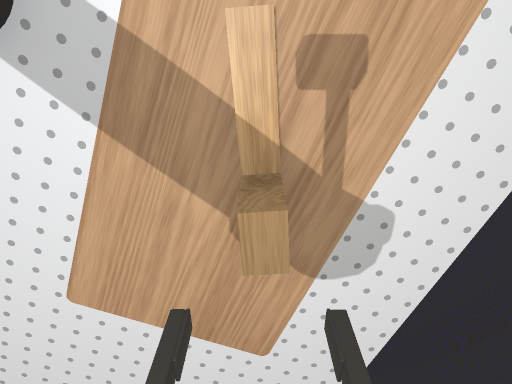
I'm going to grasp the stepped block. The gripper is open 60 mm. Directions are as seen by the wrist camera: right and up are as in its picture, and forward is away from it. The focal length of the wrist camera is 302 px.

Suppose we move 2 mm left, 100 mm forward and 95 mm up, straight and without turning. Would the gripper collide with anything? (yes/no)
no
